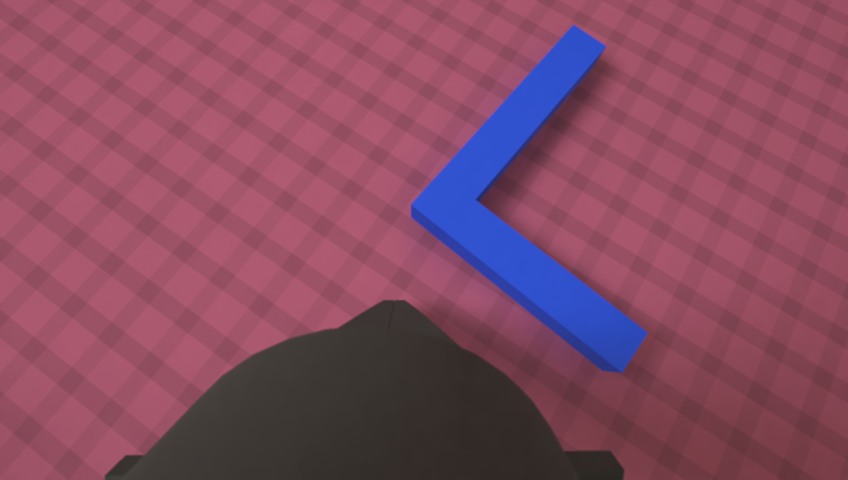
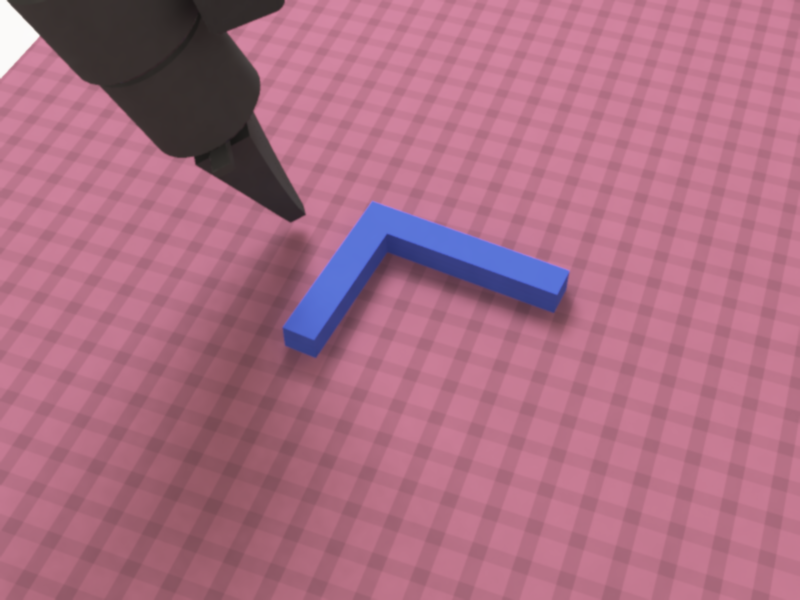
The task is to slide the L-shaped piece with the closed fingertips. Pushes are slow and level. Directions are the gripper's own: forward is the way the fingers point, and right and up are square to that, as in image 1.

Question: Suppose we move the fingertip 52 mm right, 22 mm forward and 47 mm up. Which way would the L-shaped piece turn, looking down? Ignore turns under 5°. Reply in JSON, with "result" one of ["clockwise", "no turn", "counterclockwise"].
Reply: {"result": "no turn"}
